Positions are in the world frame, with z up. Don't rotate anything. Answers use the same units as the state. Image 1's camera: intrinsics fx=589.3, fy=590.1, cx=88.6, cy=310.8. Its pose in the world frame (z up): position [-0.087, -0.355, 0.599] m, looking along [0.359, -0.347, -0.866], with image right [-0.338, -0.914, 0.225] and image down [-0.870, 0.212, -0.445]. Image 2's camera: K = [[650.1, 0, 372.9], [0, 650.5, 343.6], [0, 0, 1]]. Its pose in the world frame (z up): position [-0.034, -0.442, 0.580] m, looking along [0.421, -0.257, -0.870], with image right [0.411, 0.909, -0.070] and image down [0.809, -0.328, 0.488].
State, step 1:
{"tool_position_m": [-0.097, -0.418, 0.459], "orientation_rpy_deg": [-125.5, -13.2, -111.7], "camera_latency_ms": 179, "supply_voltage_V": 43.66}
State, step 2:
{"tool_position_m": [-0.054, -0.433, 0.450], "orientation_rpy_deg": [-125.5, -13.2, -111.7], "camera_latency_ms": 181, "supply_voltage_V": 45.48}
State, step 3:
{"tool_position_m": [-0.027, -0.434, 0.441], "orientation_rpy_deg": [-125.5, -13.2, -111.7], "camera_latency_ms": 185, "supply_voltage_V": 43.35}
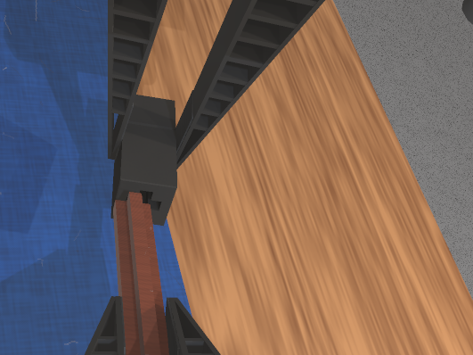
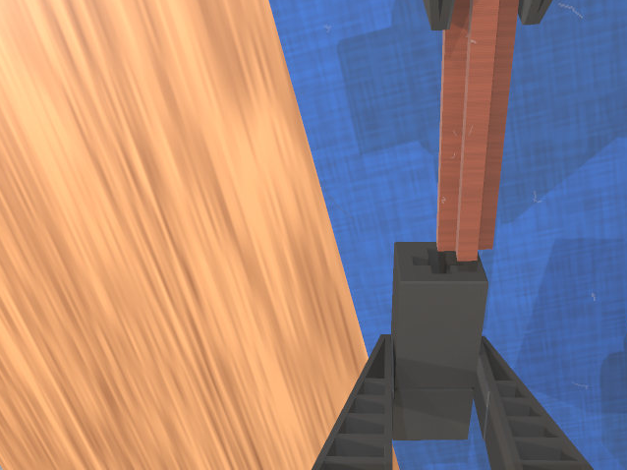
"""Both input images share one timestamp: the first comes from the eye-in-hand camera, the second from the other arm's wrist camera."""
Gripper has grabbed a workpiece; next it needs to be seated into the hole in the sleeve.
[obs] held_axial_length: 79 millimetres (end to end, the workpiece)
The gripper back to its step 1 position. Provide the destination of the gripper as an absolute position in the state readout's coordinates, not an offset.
[-0.097, -0.418, 0.459]
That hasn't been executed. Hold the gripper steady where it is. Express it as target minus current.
[0.000, 0.000, 0.000]
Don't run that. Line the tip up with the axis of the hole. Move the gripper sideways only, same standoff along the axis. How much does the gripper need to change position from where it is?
[-0.003, -0.005, -0.004]
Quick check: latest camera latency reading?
185 ms
